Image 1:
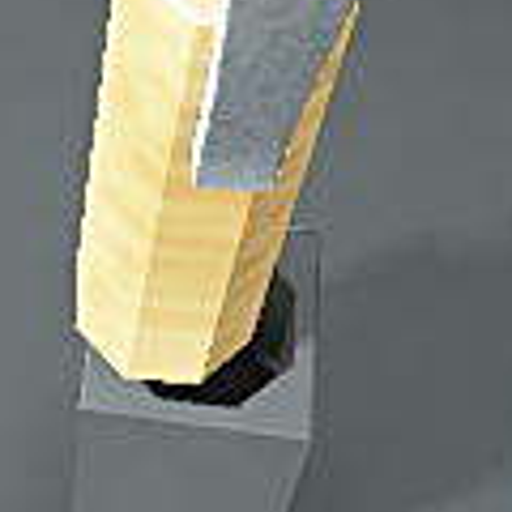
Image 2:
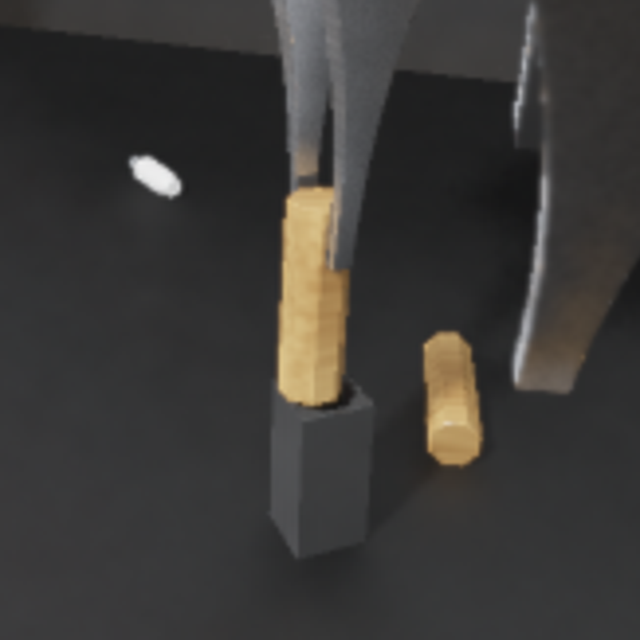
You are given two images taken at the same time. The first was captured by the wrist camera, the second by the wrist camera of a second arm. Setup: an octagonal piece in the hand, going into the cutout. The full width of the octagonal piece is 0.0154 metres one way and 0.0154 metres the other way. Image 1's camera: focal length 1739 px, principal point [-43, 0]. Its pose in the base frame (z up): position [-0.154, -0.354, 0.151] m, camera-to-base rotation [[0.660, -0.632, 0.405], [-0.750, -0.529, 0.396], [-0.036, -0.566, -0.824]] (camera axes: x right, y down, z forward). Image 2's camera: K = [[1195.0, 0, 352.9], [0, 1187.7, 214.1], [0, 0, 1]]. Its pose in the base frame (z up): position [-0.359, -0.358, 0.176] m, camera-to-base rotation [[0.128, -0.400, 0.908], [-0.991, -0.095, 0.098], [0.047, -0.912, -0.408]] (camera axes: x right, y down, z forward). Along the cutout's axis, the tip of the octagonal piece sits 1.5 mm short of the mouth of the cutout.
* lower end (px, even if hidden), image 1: [162, 302]
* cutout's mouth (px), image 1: [204, 315]
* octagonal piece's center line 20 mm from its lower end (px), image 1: [187, 189]
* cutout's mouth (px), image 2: [323, 392]
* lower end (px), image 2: [309, 390]
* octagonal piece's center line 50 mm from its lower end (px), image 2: [319, 212]
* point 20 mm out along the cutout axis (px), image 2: [326, 325]
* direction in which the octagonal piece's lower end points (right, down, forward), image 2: [-0.06, 0.93, 0.36]
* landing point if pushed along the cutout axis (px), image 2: [309, 394]
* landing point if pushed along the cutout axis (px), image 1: [161, 309]

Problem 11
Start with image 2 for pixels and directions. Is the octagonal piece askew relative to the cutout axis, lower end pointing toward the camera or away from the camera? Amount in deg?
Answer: toward, 2.9 deg

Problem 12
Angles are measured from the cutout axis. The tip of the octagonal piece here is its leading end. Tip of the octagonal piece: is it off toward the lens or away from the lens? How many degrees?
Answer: Toward the lens, 2.9°

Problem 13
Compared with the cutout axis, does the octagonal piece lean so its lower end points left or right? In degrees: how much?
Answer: left, 0.9 deg

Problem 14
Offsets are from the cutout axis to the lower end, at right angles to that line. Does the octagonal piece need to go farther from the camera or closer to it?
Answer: Farther from the camera, by 1.5 mm.

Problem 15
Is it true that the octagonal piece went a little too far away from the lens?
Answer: No

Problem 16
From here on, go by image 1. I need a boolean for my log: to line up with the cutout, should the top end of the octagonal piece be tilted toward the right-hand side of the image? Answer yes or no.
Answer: no

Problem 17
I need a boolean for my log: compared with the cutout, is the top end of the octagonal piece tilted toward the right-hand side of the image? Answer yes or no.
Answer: yes
